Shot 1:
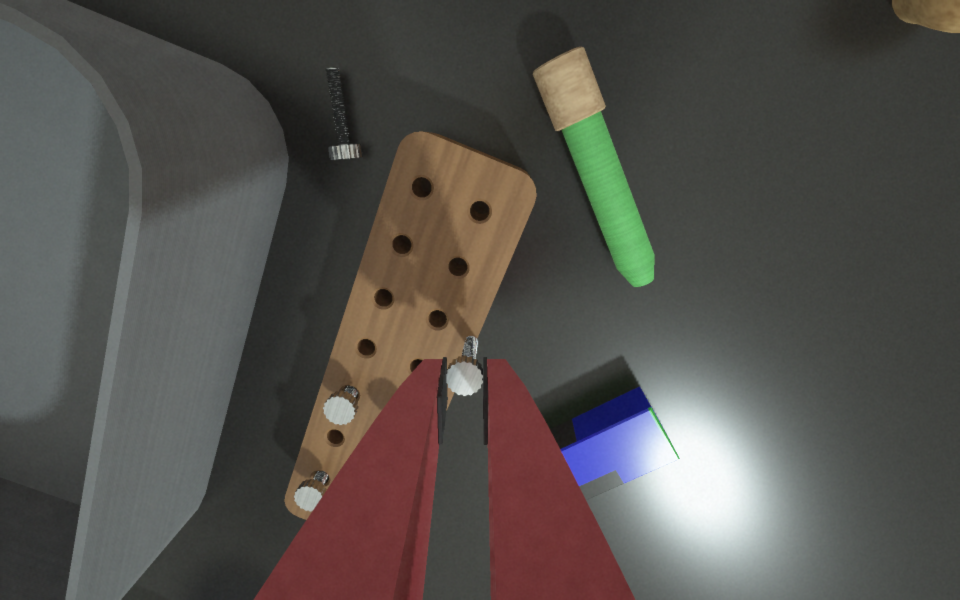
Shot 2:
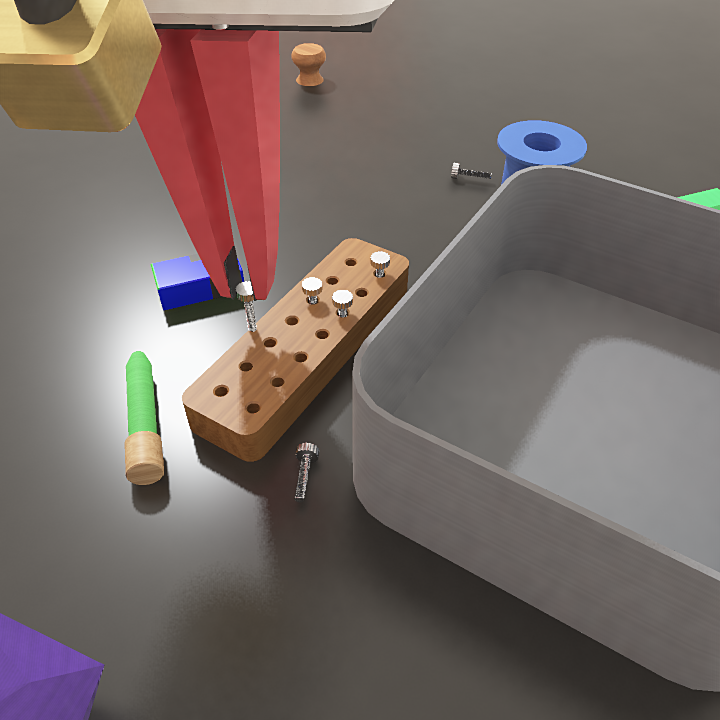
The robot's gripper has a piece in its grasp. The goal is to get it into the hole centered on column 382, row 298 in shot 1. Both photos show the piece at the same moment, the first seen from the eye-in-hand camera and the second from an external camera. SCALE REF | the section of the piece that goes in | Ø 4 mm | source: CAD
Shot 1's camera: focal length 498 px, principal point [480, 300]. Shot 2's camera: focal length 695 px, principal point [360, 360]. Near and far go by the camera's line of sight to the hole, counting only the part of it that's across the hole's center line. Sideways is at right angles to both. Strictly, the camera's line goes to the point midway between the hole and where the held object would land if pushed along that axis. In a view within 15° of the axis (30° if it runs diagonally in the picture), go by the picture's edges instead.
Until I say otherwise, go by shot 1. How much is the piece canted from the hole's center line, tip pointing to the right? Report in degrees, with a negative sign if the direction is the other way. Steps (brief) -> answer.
Tip at [471, 341]
20 mm back along its center line: [465, 370]
If it were straight, that would be at [465, 370]
The difference has a component of 0.0 px to the left
At about 3.81 px/mm, that's 0.0 / 3.81 = 0.0 mm
Its back end leans asin(0.0 / 20) = 0° that way
Answer: 0
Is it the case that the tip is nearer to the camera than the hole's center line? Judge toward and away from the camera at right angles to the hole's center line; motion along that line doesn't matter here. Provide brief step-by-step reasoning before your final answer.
Shot 1: tip at [471, 341], hole at [382, 298]
Shot 2: tip at [252, 329], hole at [300, 356]
Let g be the gap along the axis, d the offset away from shot 1's camera, and s the offset to the right in shot 1
s ≈ 29.2 mm
In shot 1 it looks -6.2 mm out along the axis: 0.38 g + 0.89 d - 0.23 s = -6.2
In shot 2 it looks 14.5 mm out along the axis: 0.7 g + 0.53 d + 0.48 s = 14.5
Solving: g = 0.4 mm, d = 0.4 mm
Answer: No
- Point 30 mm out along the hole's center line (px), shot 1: [351, 336]
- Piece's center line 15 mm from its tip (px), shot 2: [248, 304]
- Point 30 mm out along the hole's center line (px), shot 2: [296, 306]
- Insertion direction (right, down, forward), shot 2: [0.00, 0.69, 0.72]
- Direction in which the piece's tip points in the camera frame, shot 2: [0.00, 0.69, 0.72]
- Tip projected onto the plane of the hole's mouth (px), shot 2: [252, 329]
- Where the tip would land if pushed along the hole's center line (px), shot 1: [471, 341]
